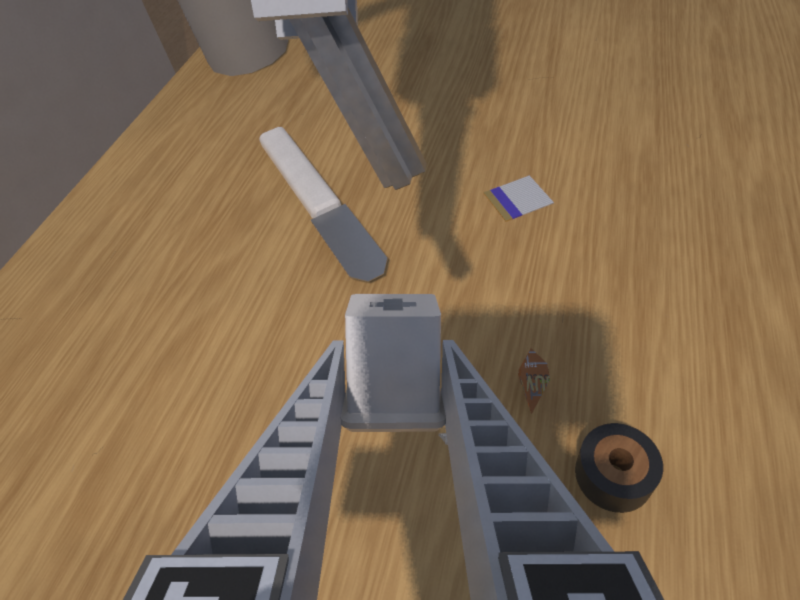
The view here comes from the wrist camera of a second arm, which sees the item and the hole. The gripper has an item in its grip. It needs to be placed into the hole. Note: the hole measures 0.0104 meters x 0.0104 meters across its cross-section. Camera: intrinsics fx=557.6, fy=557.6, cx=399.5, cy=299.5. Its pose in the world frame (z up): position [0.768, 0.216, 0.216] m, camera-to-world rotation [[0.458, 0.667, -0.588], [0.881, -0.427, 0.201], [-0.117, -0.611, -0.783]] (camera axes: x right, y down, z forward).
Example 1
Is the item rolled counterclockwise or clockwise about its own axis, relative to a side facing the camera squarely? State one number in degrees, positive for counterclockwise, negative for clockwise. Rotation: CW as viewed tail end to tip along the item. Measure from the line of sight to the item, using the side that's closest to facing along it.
-18

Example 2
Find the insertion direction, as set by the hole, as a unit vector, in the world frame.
[0.50, -0.37, -0.78]

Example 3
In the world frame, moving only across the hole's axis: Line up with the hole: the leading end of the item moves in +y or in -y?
-y

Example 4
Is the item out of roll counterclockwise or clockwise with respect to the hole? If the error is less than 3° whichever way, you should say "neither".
Clockwise

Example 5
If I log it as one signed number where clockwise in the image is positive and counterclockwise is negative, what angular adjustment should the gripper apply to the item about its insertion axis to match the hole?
-14°

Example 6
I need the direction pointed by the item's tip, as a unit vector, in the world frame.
[0.39, 0.19, -0.90]

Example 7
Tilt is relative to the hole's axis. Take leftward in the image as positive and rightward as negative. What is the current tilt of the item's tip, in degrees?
-27°

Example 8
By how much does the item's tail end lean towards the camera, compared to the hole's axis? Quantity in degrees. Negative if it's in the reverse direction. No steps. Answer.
21

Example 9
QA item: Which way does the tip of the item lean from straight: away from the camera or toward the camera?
The tip leans 21° away from the camera.

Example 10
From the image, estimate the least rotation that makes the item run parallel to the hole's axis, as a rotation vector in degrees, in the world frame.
[-29, -9, -15]

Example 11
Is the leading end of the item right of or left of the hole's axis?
Right

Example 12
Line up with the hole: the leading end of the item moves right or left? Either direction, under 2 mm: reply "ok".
Left

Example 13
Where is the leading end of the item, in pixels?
(406, 177)

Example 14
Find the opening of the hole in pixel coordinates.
(393, 304)

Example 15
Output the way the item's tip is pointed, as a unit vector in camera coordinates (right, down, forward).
[0.45, 0.73, 0.51]

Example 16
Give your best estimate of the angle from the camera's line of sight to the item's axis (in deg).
69

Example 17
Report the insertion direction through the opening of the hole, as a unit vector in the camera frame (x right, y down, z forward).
[0.00, 0.97, 0.24]

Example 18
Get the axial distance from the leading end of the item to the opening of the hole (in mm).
27.8

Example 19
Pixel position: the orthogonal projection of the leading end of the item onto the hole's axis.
(392, 177)

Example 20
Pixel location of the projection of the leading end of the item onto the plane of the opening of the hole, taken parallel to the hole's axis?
(405, 305)

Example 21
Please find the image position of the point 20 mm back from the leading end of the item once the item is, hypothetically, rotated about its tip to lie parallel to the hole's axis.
(406, 75)
